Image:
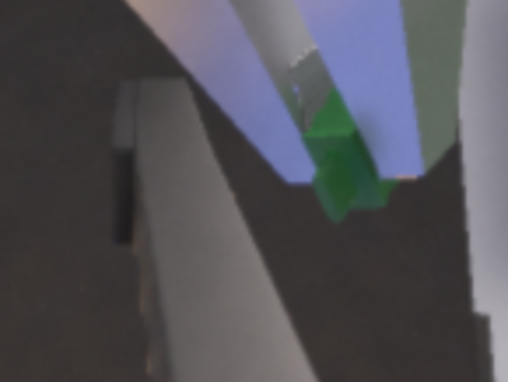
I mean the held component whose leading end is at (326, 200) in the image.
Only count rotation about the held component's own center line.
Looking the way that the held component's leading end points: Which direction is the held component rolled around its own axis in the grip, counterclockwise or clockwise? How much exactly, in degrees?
counterclockwise, 2.7°
